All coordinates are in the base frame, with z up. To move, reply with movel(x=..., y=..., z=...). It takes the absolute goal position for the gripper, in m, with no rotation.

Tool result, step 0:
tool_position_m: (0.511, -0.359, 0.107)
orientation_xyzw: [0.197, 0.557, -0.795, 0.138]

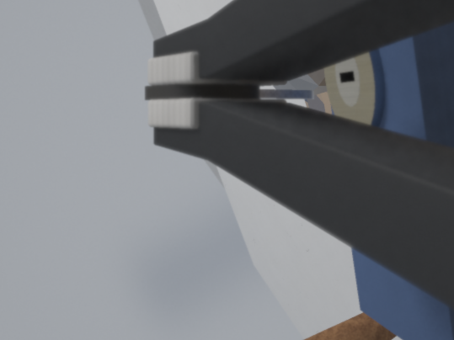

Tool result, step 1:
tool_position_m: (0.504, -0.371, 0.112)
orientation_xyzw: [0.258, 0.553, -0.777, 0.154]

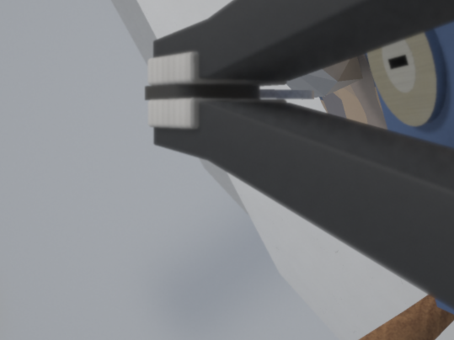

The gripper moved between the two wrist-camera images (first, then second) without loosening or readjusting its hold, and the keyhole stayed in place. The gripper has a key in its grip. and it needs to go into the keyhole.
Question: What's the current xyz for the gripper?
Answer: (0.504, -0.371, 0.112)

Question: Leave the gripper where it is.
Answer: movel(x=0.504, y=-0.371, z=0.112)
